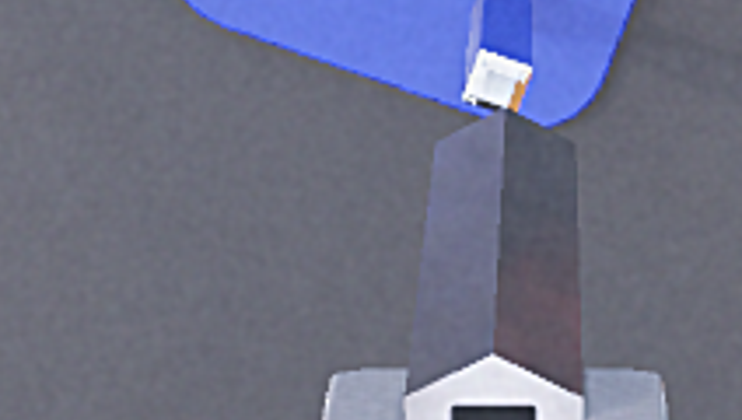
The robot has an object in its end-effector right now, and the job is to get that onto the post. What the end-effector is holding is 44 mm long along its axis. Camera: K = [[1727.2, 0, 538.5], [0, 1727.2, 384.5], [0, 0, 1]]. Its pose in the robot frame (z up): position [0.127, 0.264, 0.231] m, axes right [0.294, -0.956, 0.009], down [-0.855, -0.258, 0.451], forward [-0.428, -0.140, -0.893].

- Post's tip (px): (497, 88)
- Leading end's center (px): (506, 177)
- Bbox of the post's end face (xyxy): [468, 59, 527, 116]
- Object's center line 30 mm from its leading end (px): (498, 344)
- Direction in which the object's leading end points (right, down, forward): [0.01, -0.57, 0.82]
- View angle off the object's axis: 28°
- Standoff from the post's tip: 2.7 cm
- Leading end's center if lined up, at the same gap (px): (494, 170)
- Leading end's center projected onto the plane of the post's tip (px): (508, 95)
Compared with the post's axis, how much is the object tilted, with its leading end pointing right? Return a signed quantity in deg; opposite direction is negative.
1
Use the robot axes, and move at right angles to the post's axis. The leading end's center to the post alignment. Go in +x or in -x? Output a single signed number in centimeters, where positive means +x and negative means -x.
0.0
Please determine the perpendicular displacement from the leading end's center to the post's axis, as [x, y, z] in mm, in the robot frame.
[0.4, 1.4, 0.0]
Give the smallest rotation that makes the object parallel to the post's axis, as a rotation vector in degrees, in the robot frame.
[-1, 8, 0]
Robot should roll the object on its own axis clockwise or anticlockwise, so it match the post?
clockwise
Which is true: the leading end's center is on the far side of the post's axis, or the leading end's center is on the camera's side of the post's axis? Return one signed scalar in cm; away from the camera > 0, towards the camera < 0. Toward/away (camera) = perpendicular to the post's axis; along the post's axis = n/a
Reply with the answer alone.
0.1
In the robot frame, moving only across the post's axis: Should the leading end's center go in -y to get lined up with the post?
No
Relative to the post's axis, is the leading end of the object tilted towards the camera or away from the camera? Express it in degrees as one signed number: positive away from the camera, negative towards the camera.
-8
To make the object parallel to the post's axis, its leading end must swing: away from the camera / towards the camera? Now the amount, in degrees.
Away, 8°
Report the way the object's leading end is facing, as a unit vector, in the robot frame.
[0.13, 0.03, -0.99]
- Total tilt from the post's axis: 8°
